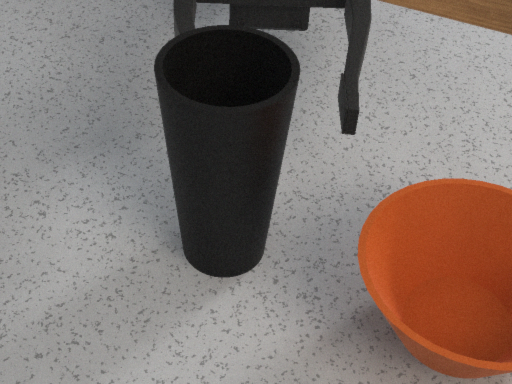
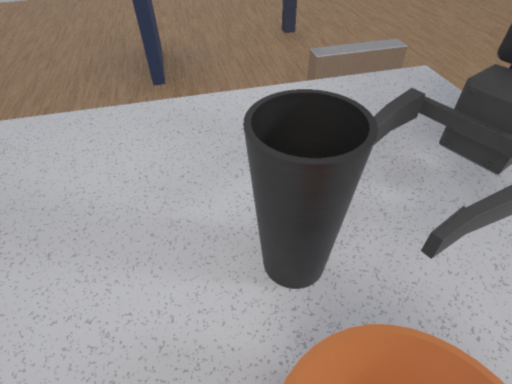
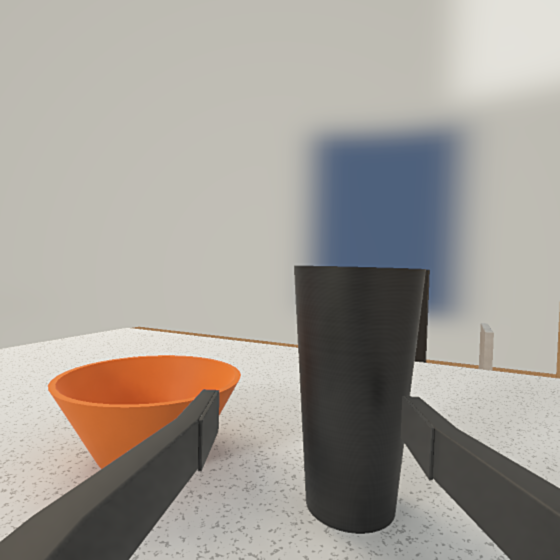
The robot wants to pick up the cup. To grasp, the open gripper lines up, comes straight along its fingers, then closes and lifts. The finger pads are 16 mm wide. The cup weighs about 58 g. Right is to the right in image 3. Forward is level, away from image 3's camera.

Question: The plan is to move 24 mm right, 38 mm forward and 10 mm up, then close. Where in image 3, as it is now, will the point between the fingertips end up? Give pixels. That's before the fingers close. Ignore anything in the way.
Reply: (353, 365)

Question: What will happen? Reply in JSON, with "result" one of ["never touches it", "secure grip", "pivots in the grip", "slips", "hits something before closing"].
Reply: {"result": "secure grip"}

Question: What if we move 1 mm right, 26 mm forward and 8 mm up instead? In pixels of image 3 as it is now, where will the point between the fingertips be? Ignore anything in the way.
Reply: (309, 373)

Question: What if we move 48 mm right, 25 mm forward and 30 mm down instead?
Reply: (409, 460)

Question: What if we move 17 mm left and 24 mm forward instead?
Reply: (268, 391)

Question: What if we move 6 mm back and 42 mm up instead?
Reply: (314, 306)

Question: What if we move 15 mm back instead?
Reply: (313, 430)

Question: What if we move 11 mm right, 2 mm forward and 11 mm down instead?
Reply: (335, 441)

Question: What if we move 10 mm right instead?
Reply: (336, 414)

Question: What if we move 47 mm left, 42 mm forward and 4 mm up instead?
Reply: (208, 370)
